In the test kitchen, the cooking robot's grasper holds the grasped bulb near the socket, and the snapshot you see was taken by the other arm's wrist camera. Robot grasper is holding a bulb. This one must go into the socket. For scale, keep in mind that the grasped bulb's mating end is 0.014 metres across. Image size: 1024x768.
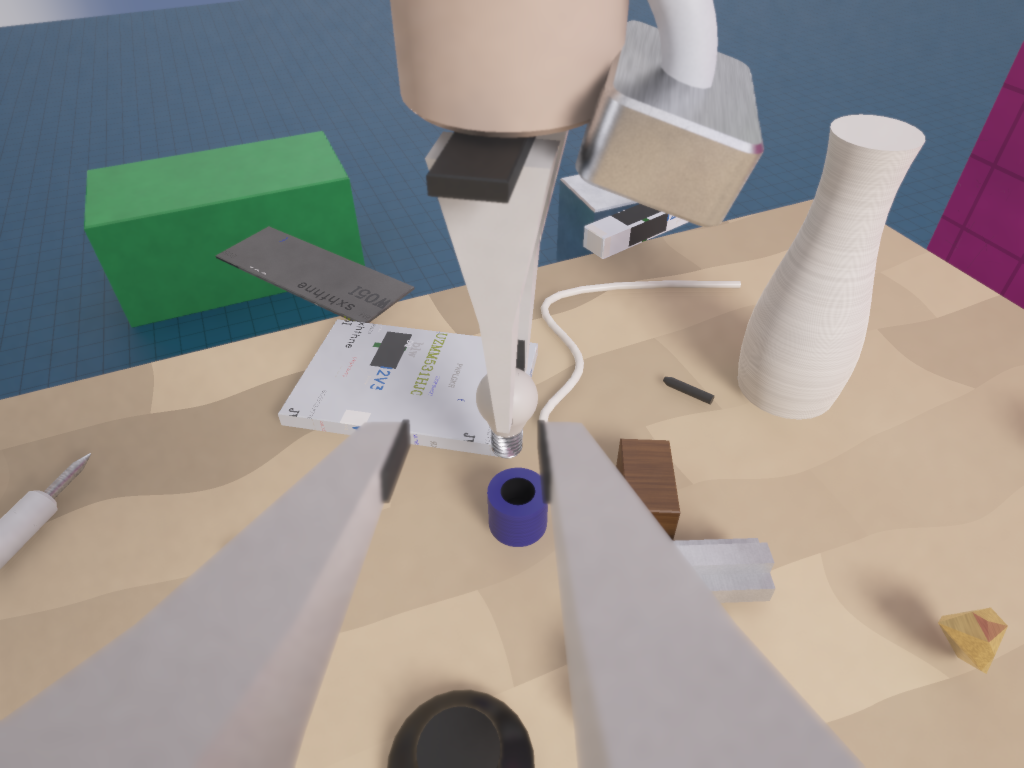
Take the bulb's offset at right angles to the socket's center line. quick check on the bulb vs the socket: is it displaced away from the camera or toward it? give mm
away from the camera, 15 mm
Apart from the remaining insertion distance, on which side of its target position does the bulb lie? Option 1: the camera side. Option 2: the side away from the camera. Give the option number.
2
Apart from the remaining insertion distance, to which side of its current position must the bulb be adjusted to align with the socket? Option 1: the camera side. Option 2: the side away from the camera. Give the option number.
1
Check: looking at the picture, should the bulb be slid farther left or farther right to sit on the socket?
Farther right
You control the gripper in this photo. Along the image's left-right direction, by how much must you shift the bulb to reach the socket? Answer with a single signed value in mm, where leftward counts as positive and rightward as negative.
-5 mm
